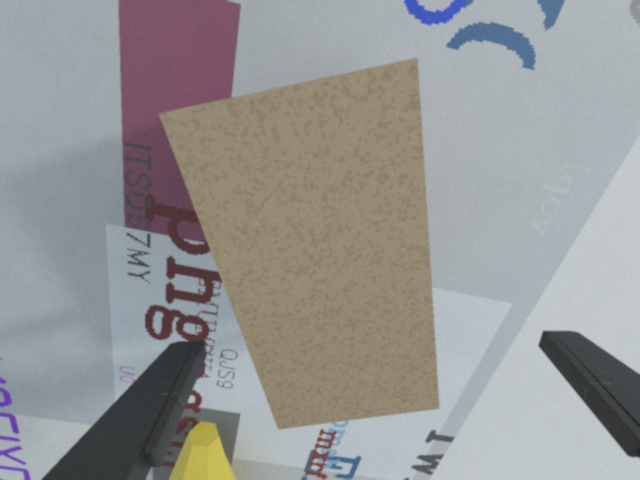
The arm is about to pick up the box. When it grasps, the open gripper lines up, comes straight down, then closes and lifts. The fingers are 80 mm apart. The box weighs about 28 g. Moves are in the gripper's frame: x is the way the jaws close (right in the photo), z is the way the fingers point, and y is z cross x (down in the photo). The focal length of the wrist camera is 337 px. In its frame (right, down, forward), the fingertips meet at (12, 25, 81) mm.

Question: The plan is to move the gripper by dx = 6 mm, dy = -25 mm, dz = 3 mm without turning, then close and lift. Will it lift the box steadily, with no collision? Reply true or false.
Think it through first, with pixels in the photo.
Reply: Open fingertips: (214, 246) and (586, 234)
Their height above the table: 32 mm
Way in: clear.
The fingers overlap it by 18 mm from their tips.
Width at the pads: 34 mm
Once gripped, the pads press on it about 5° from head-on.
Weight: about 28 g
Center of mass: (326, 231), 1 mm horizontally from the middle of where it's gripped
The pads can hold that.
Answer: true
